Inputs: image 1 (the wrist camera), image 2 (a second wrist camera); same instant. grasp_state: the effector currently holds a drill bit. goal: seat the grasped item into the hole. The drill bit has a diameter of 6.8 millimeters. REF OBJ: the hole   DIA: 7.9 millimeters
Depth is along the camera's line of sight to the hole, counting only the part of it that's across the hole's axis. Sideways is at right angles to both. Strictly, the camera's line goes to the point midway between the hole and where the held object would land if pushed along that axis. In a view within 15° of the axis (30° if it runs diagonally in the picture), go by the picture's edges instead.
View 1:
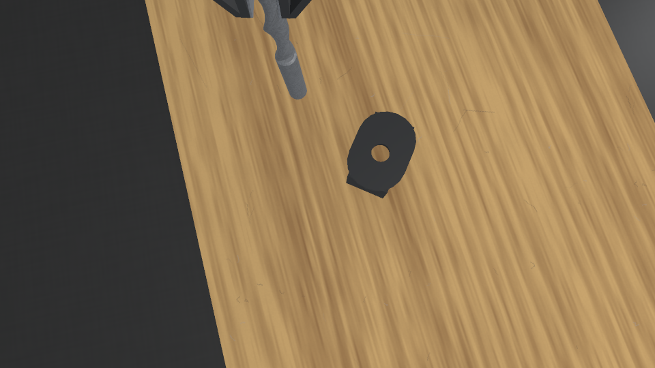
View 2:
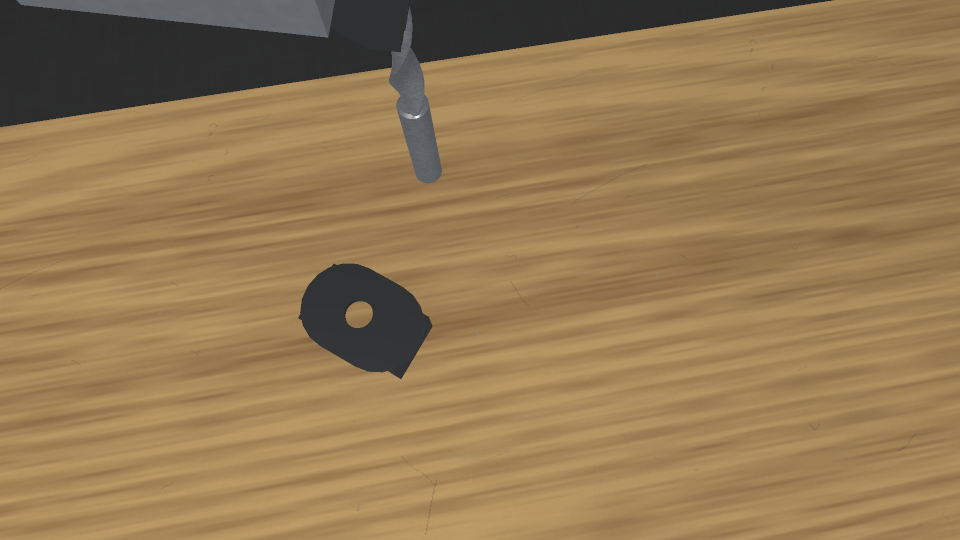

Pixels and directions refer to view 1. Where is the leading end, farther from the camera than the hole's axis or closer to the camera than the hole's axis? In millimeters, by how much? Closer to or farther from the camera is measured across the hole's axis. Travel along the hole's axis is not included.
Farther, 14.6 mm
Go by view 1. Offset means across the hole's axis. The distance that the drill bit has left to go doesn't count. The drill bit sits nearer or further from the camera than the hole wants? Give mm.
Further, 14.6 mm.
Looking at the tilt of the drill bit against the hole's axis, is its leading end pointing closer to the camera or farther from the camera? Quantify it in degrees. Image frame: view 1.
Farther, 3°
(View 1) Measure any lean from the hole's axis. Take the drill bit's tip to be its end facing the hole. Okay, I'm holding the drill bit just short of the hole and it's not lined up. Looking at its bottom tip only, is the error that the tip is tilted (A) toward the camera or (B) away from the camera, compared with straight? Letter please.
B
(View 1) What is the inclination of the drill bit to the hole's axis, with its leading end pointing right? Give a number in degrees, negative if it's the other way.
3
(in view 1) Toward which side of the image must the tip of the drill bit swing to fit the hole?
Left
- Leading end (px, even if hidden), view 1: (298, 91)
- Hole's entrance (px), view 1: (380, 152)
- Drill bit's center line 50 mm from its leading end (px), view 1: (272, 18)
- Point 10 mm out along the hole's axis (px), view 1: (383, 146)
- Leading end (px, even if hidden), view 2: (428, 172)
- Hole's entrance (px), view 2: (358, 313)
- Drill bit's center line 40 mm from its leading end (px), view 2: (404, 71)
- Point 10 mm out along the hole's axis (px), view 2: (351, 306)
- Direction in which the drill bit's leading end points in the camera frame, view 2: [0.03, 0.32, 0.95]
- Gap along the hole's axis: 23.7 mm
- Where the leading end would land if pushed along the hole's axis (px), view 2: (435, 207)
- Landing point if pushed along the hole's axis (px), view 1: (302, 114)
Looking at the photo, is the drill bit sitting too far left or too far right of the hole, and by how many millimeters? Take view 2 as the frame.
Too far right, 32.1 mm
